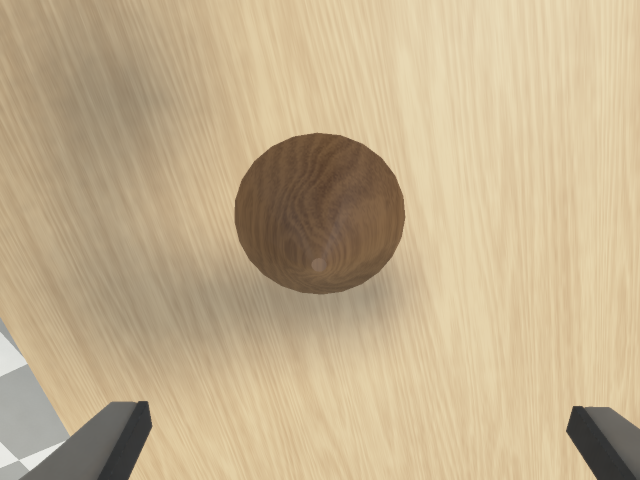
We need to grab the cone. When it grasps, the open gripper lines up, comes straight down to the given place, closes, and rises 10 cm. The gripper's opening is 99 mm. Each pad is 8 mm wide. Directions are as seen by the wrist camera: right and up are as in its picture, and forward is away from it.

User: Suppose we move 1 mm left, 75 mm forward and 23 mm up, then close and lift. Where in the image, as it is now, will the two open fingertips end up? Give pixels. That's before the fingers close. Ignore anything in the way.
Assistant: [217, 284] and [462, 287]

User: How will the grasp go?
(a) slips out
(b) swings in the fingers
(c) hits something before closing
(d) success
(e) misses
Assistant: a
